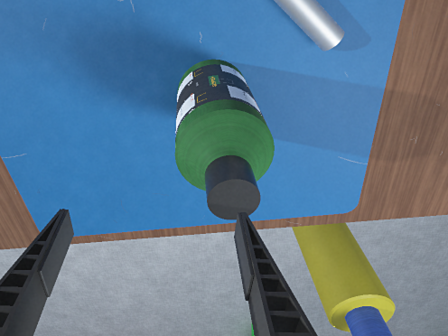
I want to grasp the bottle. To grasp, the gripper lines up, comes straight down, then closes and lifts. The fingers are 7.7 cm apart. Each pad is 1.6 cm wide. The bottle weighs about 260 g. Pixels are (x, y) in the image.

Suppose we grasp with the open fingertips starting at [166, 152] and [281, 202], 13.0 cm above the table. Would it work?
Yes
